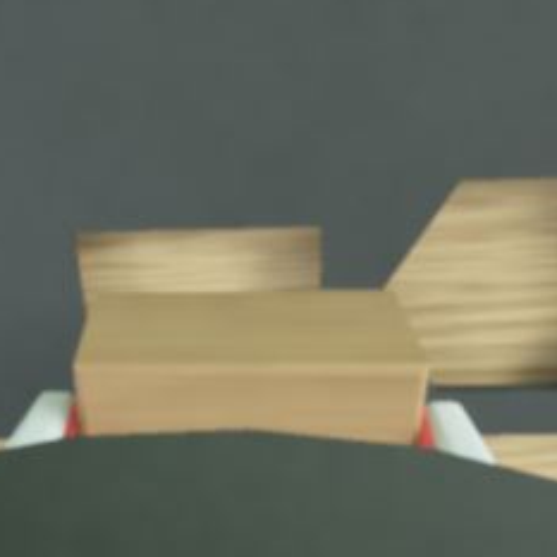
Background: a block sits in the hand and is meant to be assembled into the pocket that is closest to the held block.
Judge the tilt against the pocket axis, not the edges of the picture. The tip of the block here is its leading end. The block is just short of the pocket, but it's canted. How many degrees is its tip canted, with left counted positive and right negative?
+3°
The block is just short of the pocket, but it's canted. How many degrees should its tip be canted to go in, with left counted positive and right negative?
-3°
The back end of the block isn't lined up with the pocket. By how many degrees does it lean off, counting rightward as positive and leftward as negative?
+3°
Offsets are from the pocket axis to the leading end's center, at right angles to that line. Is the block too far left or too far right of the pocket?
right
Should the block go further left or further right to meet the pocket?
left
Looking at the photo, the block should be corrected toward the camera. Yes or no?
No
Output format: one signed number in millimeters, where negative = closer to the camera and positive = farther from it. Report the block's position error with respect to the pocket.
-3.7
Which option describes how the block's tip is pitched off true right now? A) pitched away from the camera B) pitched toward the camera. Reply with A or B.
A
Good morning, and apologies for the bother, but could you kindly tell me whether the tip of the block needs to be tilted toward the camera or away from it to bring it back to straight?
Toward
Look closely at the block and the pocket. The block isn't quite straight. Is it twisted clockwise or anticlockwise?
clockwise
